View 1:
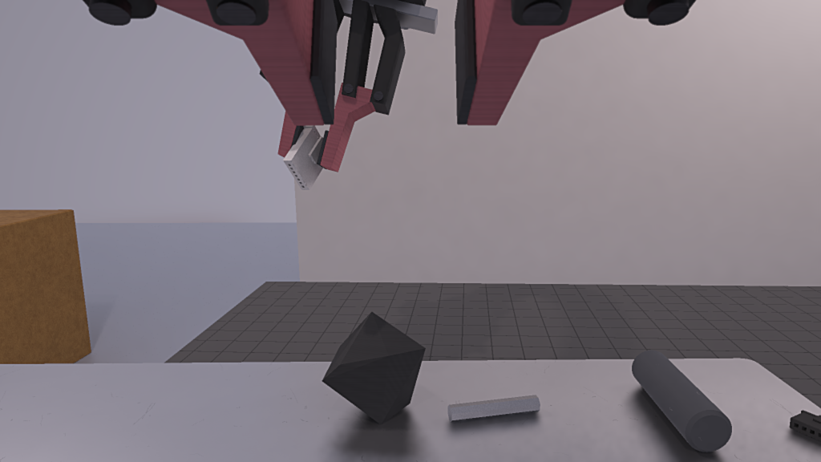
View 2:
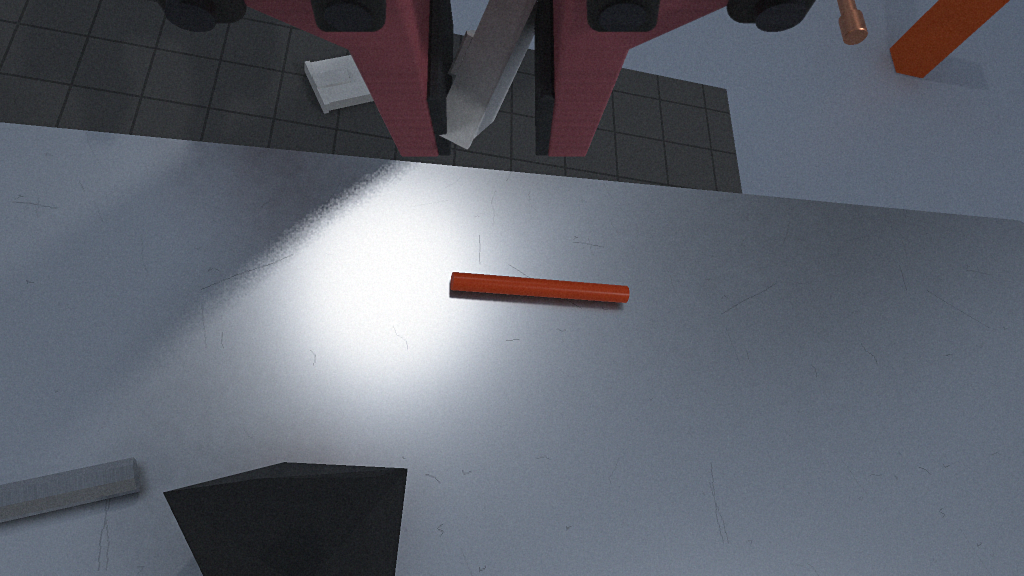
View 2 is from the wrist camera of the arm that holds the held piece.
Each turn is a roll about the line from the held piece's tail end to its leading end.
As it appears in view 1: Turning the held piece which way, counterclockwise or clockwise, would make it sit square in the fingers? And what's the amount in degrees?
clockwise, 26.0°
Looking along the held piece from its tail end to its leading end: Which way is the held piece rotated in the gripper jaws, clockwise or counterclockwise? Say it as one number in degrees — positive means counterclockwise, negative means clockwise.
-26.0
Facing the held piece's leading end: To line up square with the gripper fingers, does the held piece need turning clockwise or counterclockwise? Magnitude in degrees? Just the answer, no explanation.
clockwise, 26.0°
